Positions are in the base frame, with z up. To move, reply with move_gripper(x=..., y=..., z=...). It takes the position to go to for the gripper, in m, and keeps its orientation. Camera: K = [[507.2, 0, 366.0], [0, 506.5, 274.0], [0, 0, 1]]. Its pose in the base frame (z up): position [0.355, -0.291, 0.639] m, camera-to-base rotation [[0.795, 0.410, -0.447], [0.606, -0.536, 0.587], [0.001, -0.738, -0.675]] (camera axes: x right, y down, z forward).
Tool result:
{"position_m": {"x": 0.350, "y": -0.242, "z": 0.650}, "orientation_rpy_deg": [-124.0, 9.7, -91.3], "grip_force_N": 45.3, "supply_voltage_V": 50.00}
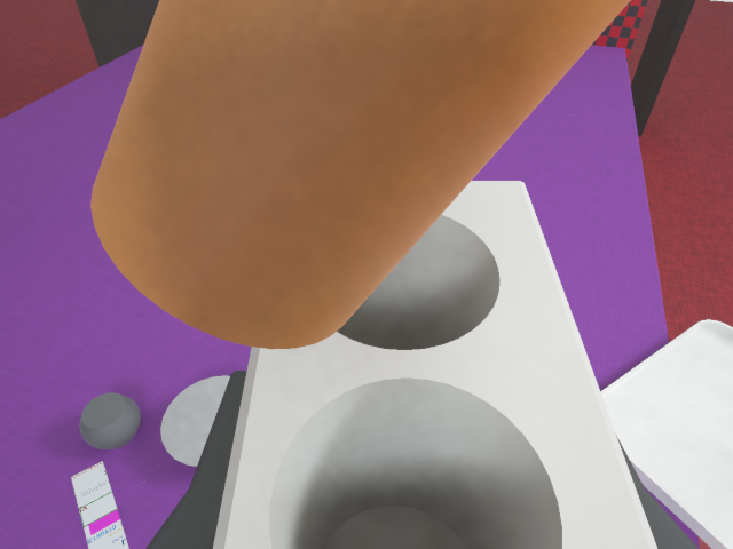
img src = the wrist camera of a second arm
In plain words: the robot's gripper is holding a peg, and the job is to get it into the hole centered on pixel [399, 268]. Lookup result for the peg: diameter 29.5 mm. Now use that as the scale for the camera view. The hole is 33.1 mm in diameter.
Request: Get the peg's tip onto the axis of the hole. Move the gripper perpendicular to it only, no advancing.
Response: move_gripper(x=0.354, y=-0.216, z=0.651)
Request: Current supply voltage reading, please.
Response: 50.00 V
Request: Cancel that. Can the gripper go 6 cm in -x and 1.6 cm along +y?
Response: move_gripper(x=0.290, y=-0.226, z=0.650)
